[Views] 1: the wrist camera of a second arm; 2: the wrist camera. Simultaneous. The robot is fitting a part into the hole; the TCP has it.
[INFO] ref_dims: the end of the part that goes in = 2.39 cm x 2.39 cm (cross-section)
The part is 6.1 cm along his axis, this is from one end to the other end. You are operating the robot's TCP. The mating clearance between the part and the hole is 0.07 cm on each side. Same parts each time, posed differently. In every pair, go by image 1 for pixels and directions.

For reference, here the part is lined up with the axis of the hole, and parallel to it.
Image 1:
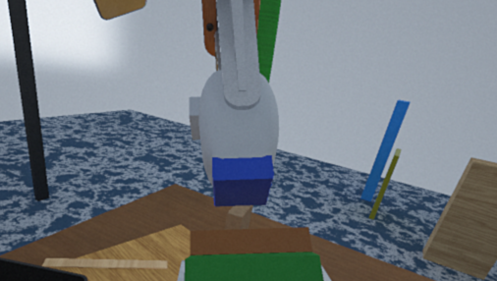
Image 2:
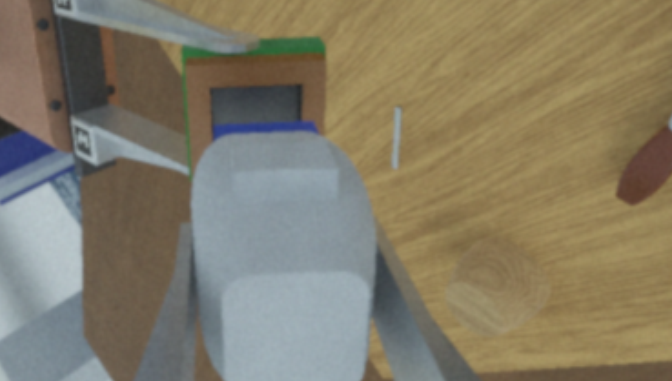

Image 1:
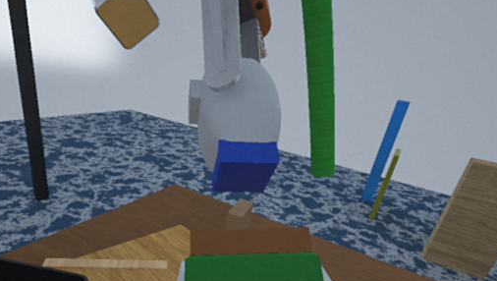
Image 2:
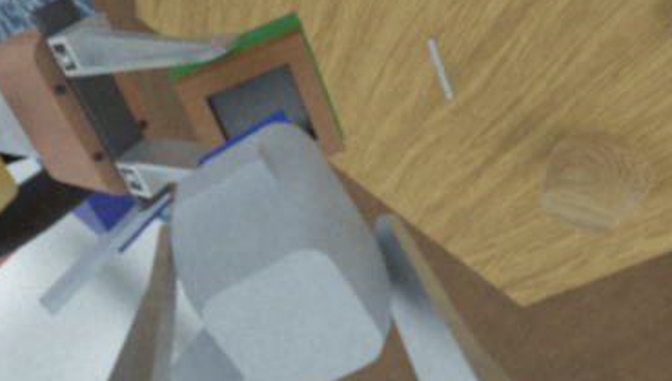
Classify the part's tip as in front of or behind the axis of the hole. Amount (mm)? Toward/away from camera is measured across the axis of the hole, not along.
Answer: 2 mm in front
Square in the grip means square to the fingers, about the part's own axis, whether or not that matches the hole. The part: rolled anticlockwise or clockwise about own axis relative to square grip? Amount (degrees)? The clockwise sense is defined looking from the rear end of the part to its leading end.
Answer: 31° anticlockwise
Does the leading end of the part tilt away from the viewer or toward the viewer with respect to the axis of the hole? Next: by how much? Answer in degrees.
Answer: 0°
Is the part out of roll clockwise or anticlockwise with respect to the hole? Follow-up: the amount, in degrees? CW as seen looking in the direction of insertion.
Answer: 9° anticlockwise
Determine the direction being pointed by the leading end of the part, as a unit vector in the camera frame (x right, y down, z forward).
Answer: [0.06, 0.90, -0.43]

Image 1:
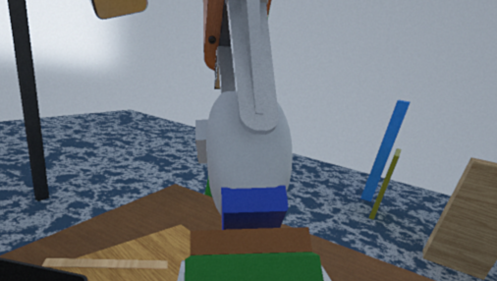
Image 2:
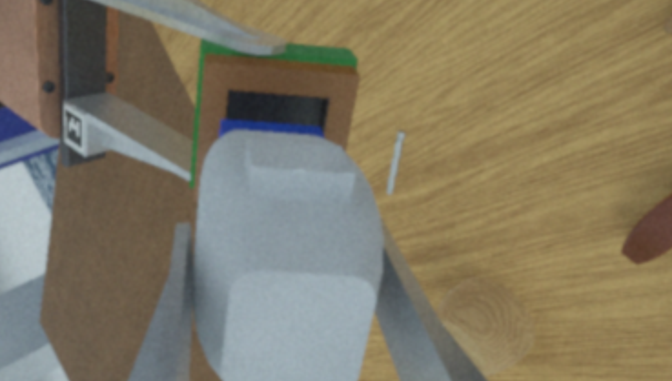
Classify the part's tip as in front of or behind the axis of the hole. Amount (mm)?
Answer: 2 mm in front
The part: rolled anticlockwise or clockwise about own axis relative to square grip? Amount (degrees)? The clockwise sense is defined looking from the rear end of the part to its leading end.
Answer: 7° clockwise
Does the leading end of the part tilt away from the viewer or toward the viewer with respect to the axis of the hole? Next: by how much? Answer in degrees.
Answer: 1° toward
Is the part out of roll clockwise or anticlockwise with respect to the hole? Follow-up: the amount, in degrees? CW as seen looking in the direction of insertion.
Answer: 0°
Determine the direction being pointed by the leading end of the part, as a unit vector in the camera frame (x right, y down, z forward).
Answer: [0.02, 0.90, -0.44]

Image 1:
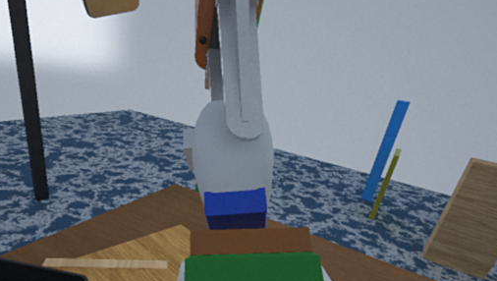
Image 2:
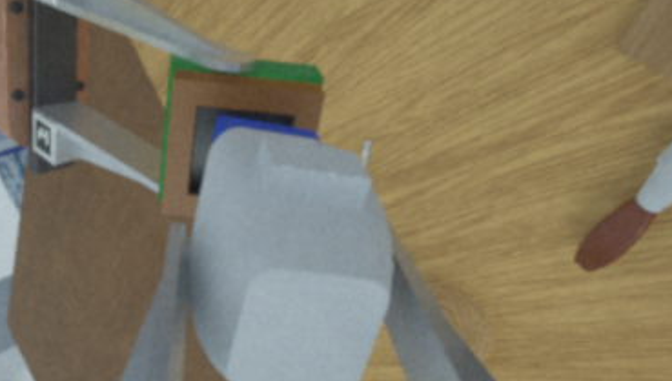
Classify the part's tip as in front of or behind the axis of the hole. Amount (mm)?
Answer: 3 mm behind
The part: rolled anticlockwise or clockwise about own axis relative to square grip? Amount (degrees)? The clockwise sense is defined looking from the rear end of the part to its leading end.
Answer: 14° clockwise
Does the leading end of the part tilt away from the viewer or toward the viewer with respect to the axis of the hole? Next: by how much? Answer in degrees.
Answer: 2° toward
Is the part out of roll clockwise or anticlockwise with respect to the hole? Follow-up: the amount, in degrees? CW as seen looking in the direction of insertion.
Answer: 5° clockwise
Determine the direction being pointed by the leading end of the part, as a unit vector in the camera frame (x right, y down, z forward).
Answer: [0.02, 0.89, -0.46]
